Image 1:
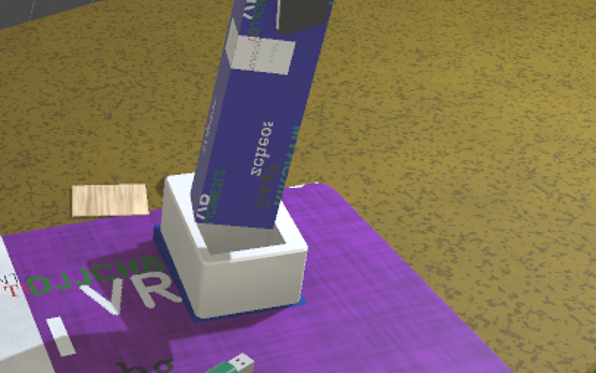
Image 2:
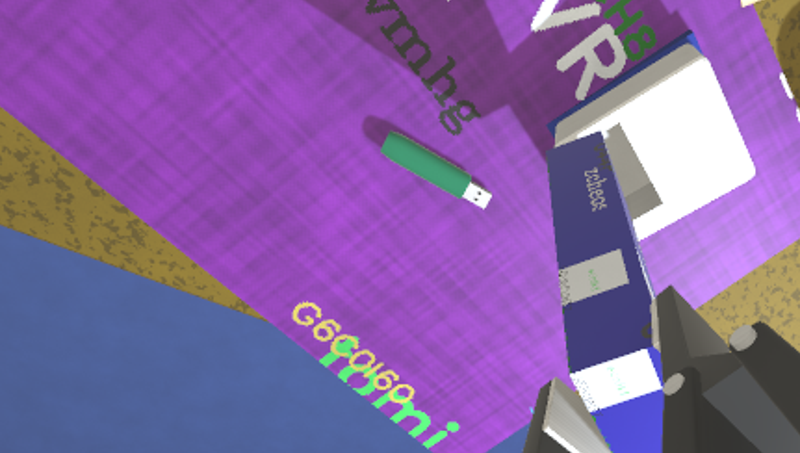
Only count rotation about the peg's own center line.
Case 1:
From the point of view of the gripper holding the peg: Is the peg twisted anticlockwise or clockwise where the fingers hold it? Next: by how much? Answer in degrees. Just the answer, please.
clockwise, 24 deg
